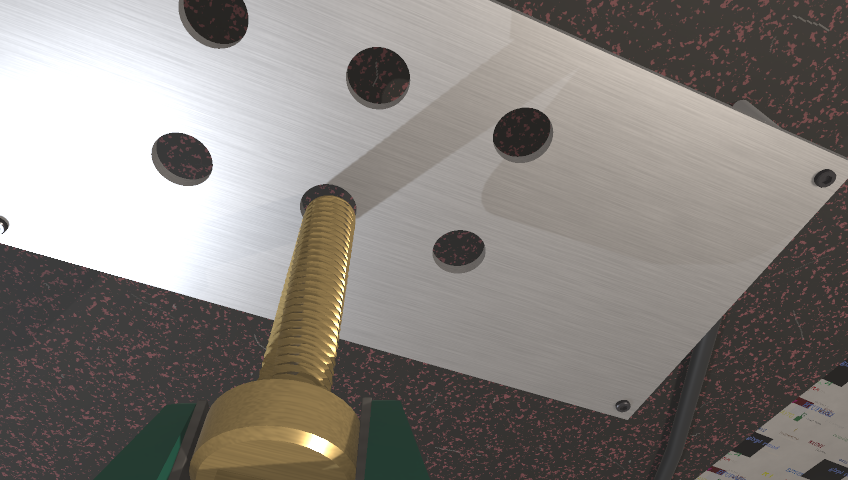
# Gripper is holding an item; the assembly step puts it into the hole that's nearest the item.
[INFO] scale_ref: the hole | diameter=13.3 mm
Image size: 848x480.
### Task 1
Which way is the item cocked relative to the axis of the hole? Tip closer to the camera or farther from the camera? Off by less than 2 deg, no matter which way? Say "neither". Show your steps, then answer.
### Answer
Tip at (330, 216)
50 mm back along its center line: (296, 380)
If it were straight, that would be at (296, 380)
The difference has a component of 0.7 px closer to the camera
At about 4.27 px/mm, that's 0.7 / 4.27 = 0.2 mm
Its back end leans asin(0.2 / 50) = 0° that way
So: neither
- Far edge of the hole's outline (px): (323, 231)
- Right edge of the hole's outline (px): (356, 214)
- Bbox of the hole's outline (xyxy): [300, 184, 356, 232]
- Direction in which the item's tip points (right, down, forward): [-0.02, -0.55, 0.83]
